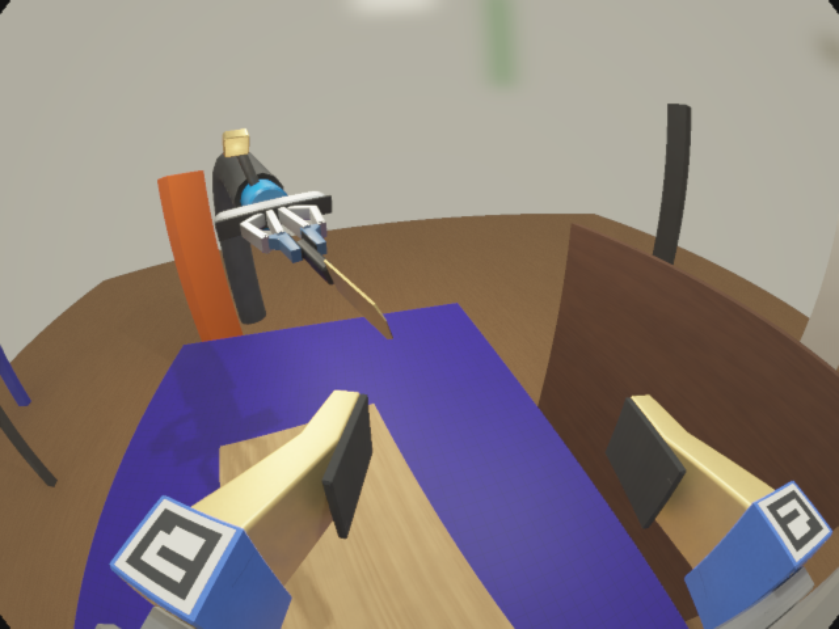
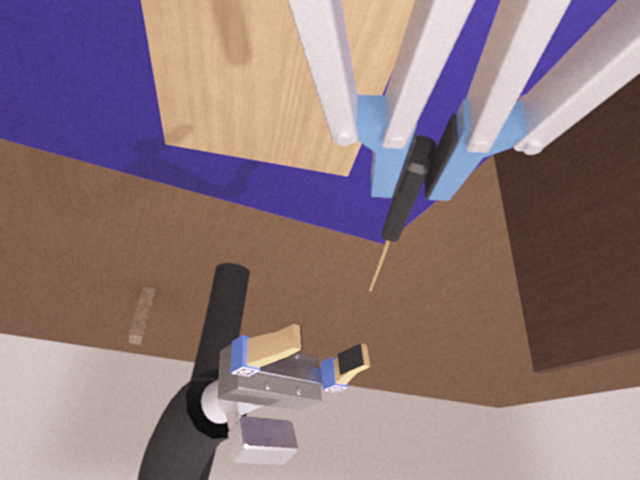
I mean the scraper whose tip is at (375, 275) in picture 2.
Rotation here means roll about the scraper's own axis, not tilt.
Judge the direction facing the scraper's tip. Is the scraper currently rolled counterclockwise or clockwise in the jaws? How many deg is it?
Counterclockwise, 16.8°

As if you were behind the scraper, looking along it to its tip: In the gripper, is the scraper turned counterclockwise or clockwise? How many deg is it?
Clockwise, 16.8°

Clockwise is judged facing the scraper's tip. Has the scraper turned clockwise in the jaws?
No
